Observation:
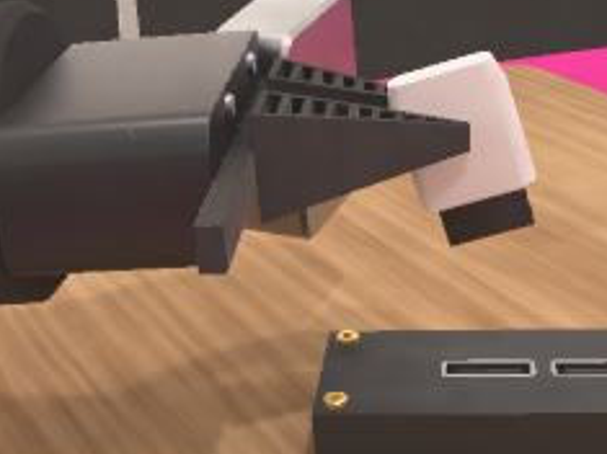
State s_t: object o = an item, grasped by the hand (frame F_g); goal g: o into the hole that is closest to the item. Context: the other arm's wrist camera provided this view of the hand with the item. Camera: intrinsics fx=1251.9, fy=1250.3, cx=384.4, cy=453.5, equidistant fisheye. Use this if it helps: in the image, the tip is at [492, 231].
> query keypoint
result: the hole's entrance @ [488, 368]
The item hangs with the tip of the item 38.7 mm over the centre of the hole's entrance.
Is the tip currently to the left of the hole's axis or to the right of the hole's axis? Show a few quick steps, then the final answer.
Tip at [492, 231], hole at [488, 368]
Gap along the axis ≈ 38.7 mm
Pushed straight in, it lands at [493, 369]
Its miss has a component of 5.1 px to the right
Scale that way ≈ 3.89 px/mm
Offset = 5.1 / 3.89 = 1.3 mm
Answer: right
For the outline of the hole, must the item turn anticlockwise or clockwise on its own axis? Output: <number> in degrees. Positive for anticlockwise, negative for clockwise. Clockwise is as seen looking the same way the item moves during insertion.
-1
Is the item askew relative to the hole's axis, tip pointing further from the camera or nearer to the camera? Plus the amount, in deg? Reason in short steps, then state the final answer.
If it were straight, the item would be seen about 66° from end-on
It's seen about 66° from end-on
Its top leans 66 - 66 = 0°
Answer: 0°
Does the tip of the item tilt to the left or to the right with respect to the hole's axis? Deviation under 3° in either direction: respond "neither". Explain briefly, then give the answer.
Tip at [492, 231]
30 mm back along its center line: [455, 119]
If it were straight, that would be at [490, 113]
The difference has a component of 34.5 px to the left
At about 4.32 px/mm, that's 34.5 / 4.32 = 8.0 mm
Its top leans asin(8.0 / 30) = 15° that way, so its tip points to the right
Answer: right
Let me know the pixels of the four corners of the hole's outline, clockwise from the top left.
[446, 362], [530, 362], [531, 374], [445, 374]
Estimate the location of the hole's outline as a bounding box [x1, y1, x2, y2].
[445, 362, 531, 374]
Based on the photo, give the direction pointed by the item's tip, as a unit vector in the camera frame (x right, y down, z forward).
[0.32, 0.79, 0.53]
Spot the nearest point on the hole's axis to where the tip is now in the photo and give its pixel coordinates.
[486, 230]
